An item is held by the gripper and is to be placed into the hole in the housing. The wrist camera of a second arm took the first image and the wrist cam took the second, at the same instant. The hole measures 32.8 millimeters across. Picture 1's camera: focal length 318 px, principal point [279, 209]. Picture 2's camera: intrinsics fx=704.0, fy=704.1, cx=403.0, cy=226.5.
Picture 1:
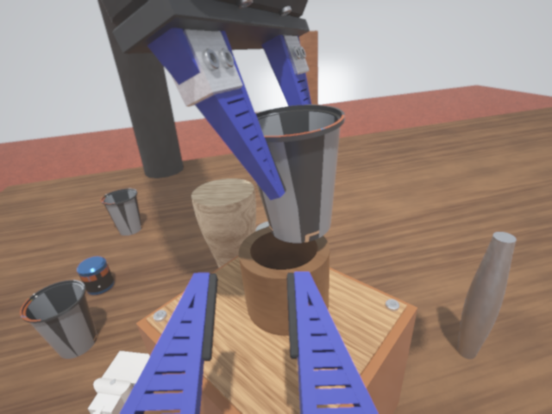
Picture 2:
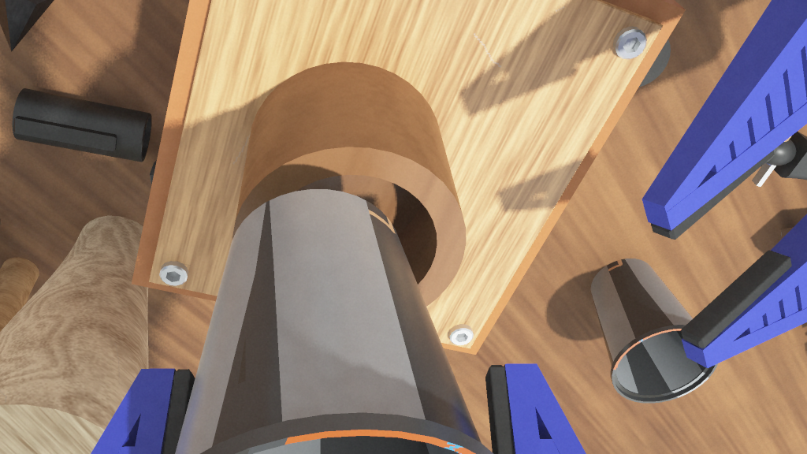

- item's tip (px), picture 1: [300, 224]
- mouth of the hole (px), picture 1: [283, 247]
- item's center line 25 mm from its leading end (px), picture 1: [295, 176]
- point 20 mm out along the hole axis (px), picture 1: [281, 212]
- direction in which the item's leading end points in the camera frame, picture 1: [0.11, 0.85, 0.51]
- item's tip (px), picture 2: [316, 258]
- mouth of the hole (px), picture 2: [351, 248]
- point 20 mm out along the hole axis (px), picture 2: [354, 322]
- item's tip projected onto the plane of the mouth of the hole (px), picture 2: [317, 220]
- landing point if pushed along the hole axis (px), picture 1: [300, 243]
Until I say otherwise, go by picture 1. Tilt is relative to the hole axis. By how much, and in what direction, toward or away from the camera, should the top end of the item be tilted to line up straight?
2° away from the camera
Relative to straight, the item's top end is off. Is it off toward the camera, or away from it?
toward
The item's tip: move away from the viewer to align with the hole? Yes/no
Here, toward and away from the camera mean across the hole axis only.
no
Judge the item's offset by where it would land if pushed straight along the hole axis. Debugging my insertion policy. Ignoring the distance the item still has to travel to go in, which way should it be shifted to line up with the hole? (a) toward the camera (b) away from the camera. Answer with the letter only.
a
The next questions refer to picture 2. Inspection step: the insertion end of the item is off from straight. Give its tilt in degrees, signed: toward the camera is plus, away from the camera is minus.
2°
